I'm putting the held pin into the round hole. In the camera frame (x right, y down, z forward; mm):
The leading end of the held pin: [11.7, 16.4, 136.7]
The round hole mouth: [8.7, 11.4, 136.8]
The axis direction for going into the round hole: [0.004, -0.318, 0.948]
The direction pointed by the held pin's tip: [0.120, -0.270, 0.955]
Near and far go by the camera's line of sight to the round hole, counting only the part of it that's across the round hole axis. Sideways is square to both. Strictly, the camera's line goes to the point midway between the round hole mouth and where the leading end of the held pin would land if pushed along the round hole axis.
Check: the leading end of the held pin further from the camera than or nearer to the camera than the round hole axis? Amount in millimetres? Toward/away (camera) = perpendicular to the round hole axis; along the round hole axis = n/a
Further, 5.1 mm

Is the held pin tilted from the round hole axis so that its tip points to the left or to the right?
Right

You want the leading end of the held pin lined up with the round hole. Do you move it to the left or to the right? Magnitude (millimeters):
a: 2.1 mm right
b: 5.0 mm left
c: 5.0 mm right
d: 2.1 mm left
d

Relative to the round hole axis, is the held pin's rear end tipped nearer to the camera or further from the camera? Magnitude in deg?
Nearer, 4°
